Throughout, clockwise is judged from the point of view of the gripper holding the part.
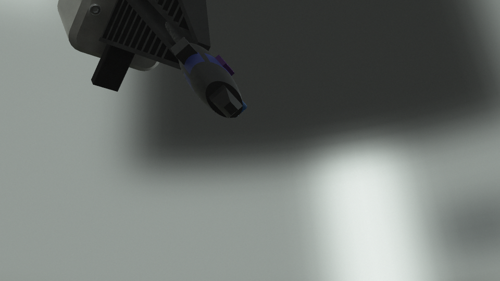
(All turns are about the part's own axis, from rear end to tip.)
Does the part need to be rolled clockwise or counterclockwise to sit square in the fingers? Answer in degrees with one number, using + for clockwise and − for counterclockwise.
25
